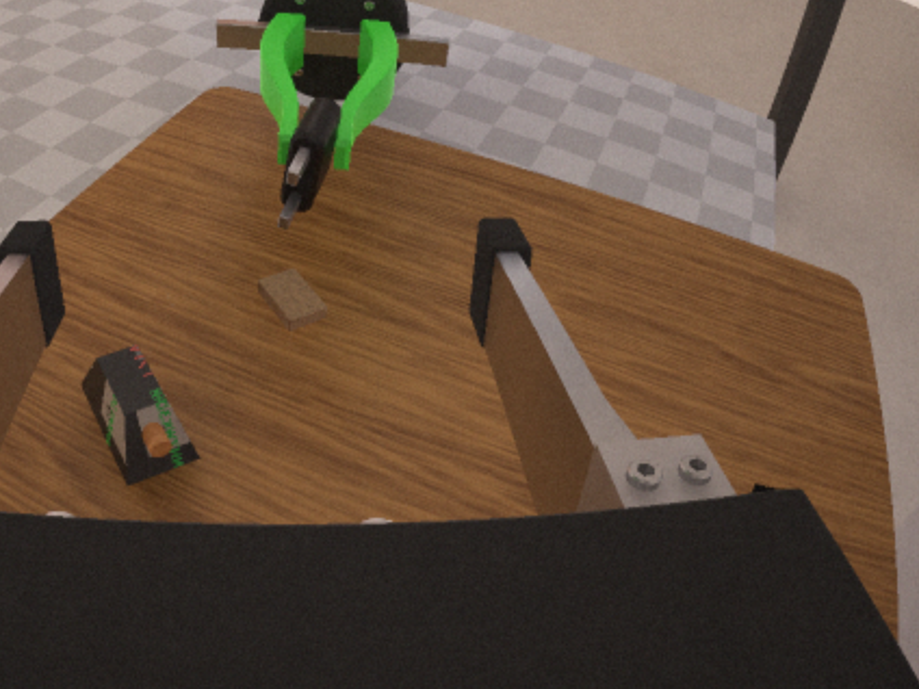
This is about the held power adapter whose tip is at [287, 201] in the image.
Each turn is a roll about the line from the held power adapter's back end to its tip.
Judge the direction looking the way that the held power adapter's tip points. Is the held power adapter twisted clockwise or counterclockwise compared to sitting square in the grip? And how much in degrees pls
7° counterclockwise
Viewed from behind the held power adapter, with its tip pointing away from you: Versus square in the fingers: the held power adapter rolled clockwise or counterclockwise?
Counterclockwise
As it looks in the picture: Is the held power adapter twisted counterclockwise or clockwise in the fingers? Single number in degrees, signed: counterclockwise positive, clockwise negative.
-7
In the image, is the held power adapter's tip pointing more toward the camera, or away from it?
Toward
